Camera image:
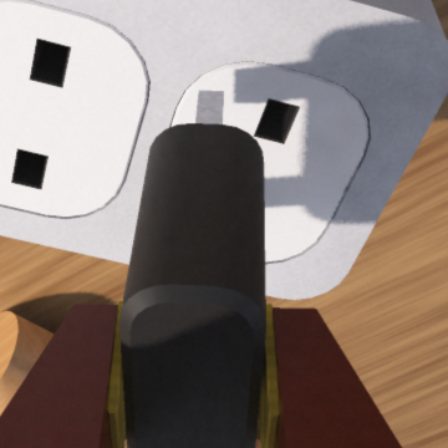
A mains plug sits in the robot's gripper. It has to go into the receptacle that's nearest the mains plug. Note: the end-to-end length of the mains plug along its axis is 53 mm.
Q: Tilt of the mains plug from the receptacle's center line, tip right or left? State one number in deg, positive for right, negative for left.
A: +1.4
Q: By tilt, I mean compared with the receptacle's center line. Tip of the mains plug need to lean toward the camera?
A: Yes
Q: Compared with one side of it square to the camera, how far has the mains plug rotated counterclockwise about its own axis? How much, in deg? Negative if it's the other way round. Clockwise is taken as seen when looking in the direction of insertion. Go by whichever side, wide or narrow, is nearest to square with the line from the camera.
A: +2.2
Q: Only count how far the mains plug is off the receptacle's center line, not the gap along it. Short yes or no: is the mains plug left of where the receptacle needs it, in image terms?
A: Yes
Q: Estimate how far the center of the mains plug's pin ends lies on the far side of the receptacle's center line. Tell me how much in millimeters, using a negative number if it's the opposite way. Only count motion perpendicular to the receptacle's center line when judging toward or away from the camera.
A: -6
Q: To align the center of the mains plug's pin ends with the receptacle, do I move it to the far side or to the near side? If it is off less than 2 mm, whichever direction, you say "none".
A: Far side
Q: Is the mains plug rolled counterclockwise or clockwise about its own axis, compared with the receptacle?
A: Counterclockwise
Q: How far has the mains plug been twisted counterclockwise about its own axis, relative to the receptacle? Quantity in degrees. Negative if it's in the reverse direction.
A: +15.1
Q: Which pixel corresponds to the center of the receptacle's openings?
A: (255, 172)
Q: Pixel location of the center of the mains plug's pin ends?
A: (209, 164)
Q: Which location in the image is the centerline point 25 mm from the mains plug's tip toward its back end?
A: (201, 261)
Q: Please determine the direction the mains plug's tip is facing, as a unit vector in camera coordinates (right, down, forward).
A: [0.07, -0.63, 0.78]
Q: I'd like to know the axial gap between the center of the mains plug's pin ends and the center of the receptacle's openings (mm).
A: 6
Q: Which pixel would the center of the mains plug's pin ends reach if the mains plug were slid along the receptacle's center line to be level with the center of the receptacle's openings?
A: (209, 145)
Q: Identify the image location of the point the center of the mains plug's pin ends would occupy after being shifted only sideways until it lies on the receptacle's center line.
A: (256, 192)
